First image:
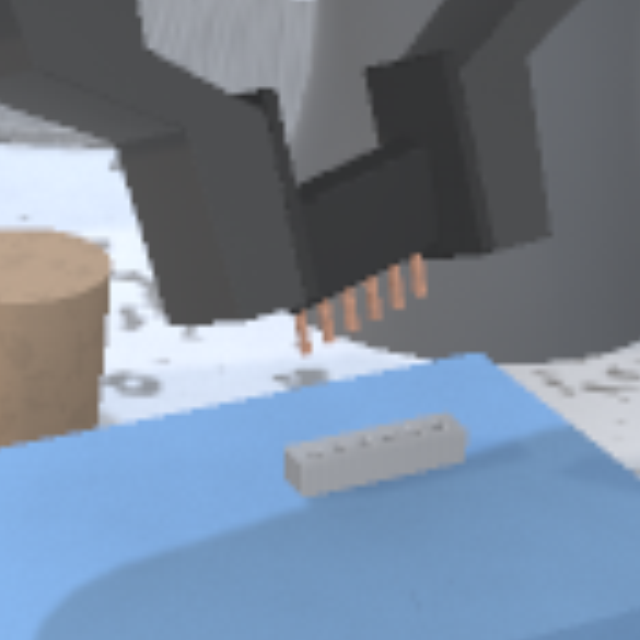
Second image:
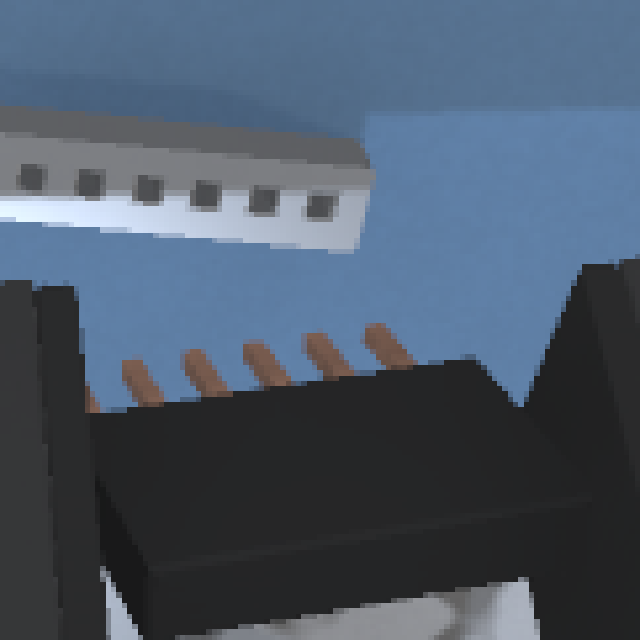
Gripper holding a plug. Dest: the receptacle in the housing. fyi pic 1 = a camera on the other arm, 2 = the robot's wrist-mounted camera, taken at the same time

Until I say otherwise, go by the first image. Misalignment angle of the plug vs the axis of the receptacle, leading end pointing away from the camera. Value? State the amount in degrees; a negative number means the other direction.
7
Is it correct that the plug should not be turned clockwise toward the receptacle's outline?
No
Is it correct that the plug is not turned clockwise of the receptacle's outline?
Yes
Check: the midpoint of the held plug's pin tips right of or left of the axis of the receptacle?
Left
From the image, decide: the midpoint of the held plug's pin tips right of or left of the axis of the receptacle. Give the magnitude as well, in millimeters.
Left, 2.4 mm
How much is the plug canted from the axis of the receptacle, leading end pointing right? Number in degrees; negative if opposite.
10
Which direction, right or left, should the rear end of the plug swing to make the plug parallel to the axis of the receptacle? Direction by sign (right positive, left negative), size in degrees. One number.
10
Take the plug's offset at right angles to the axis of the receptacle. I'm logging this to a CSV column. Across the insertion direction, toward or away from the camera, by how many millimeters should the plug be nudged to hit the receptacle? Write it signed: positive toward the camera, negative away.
1.6
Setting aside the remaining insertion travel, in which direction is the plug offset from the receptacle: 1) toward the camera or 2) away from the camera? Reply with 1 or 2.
2
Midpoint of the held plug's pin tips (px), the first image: [364, 323]
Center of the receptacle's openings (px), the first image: [377, 438]
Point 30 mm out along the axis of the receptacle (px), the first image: [391, 210]
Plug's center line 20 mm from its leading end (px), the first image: [342, 177]
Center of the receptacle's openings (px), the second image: [177, 193]
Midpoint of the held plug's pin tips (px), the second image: [222, 354]
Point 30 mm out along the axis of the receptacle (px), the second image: [252, 466]
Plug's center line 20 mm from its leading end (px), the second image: [369, 565]
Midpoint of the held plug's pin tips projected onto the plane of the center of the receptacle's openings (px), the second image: [189, 235]
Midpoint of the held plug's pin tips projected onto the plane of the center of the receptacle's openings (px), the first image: [357, 430]
